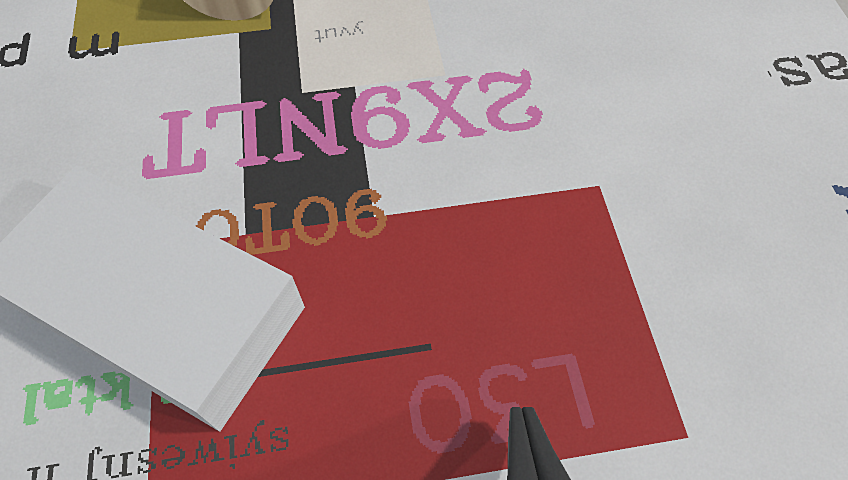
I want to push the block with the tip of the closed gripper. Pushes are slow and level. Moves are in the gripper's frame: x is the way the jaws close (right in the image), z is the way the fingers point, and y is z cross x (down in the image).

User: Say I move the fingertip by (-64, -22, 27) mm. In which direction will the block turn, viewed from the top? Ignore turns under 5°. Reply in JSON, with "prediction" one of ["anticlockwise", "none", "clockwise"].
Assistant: {"prediction": "anticlockwise"}

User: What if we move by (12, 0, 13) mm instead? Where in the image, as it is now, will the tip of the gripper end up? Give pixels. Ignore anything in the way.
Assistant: (565, 383)
